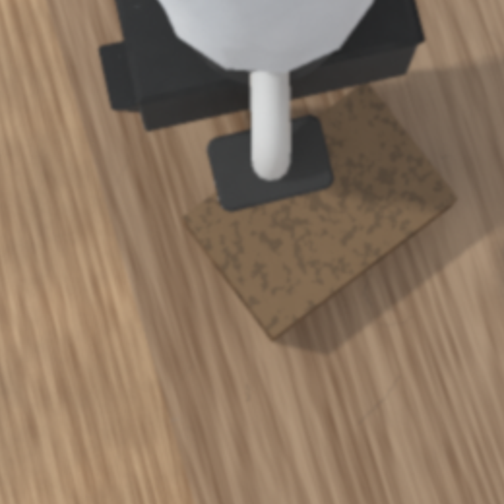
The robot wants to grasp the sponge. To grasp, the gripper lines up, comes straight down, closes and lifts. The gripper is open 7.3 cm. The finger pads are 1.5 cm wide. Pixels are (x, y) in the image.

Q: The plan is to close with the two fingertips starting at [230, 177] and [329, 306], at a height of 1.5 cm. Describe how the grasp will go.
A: It's held firmly, and lifts cleanly.
